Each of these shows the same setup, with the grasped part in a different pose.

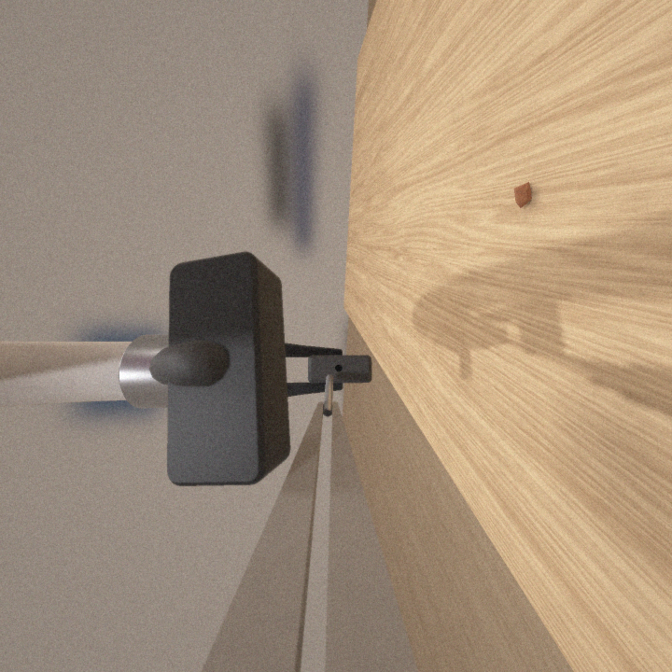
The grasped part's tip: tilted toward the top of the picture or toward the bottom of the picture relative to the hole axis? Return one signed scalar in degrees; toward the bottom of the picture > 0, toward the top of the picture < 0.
-20

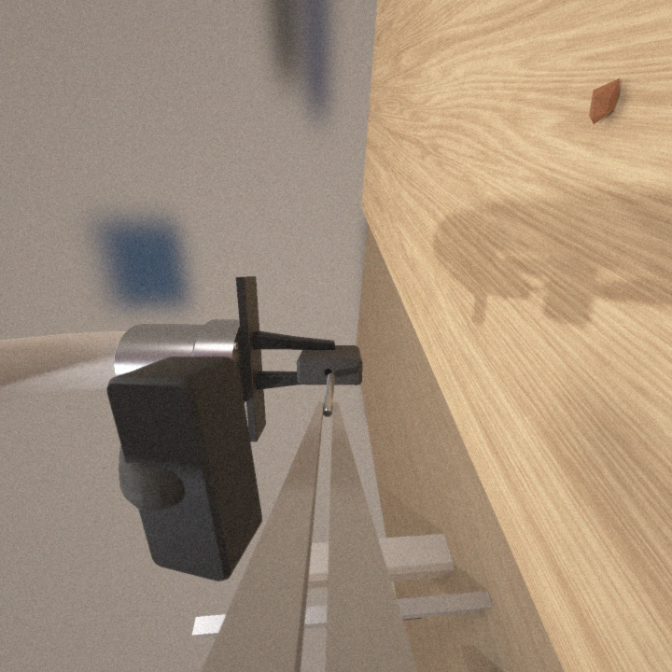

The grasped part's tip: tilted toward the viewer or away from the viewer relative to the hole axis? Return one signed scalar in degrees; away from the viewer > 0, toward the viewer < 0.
0

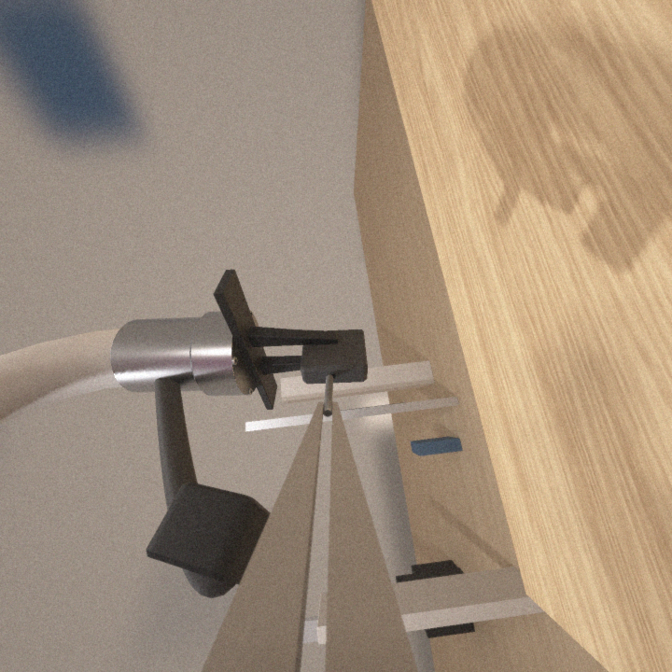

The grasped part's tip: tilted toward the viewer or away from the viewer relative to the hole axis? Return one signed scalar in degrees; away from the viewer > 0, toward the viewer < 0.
33
